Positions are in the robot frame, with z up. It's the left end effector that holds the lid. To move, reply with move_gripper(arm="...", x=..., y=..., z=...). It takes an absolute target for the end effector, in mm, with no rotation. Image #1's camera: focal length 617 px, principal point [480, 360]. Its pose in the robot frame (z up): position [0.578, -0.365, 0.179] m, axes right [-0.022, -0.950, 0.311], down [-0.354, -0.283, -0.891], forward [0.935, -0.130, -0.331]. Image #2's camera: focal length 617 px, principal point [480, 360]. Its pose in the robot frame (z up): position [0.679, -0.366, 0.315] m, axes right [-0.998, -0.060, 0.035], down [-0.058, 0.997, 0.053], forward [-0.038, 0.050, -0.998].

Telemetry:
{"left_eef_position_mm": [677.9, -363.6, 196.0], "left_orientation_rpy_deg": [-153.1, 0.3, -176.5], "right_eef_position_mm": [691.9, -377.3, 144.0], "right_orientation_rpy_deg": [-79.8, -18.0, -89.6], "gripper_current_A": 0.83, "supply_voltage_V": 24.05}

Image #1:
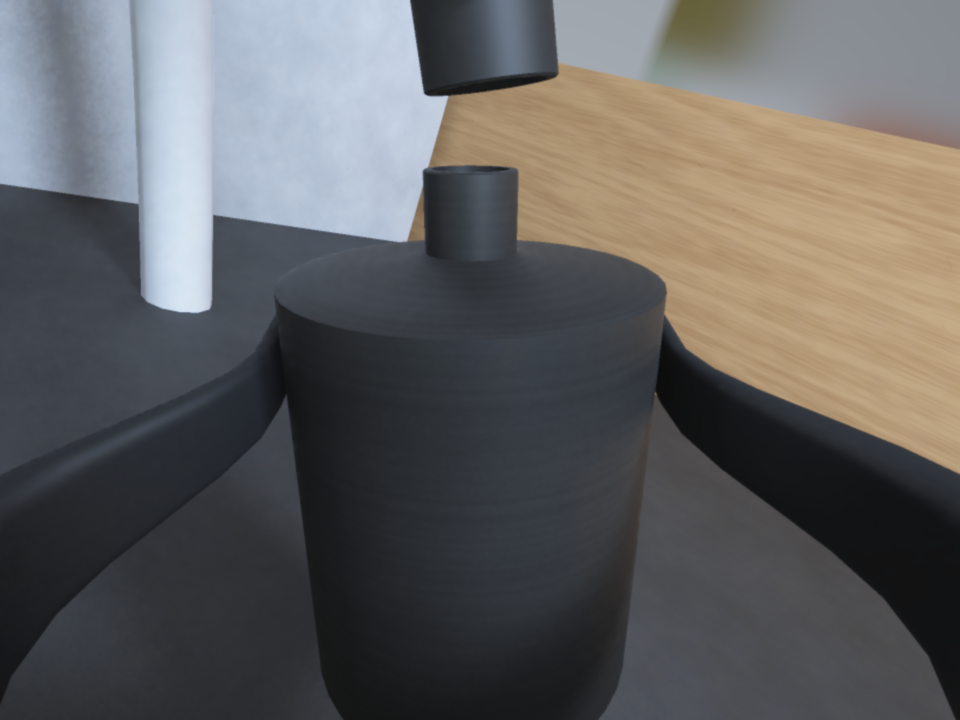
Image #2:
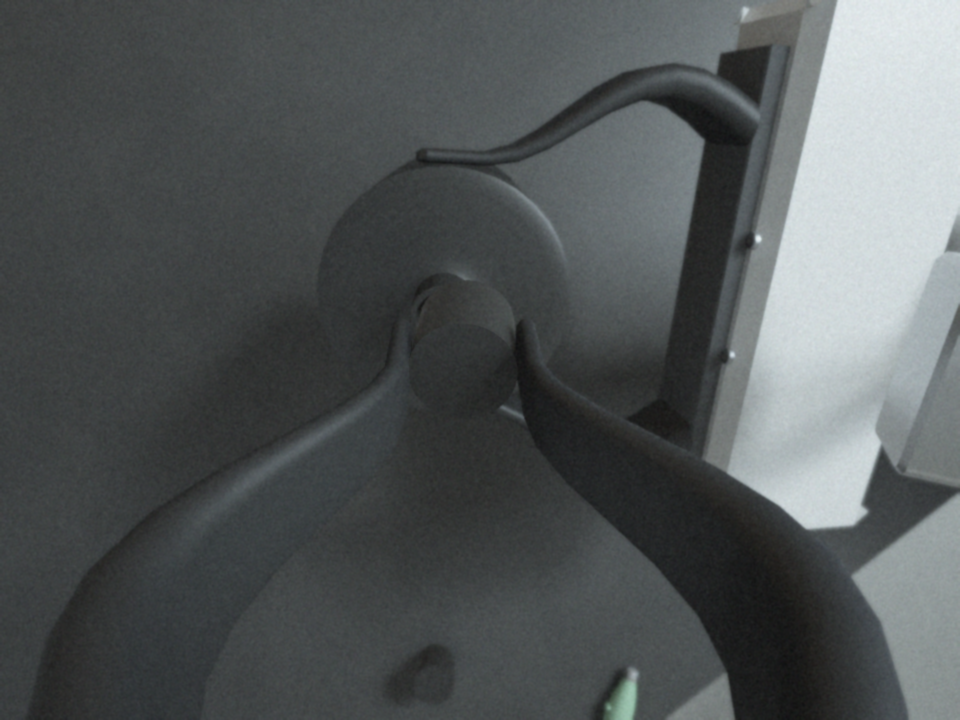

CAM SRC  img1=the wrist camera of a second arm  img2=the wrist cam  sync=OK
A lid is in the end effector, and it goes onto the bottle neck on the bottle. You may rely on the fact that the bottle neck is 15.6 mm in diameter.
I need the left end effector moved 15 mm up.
move_gripper(arm="left", x=677.9, y=-363.6, z=211.0)
